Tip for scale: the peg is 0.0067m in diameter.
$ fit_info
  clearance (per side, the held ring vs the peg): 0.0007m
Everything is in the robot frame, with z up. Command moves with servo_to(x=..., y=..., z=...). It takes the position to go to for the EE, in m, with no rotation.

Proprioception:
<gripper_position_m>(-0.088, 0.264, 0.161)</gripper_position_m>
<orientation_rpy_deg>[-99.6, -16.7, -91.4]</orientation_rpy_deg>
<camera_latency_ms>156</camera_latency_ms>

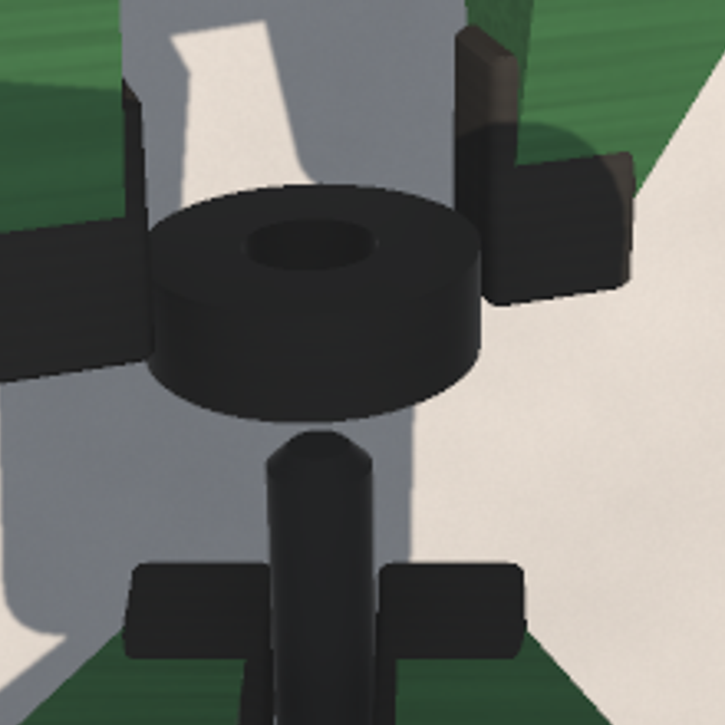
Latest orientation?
[-99.6, -16.7, -91.4]
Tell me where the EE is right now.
(-0.088, 0.264, 0.161)
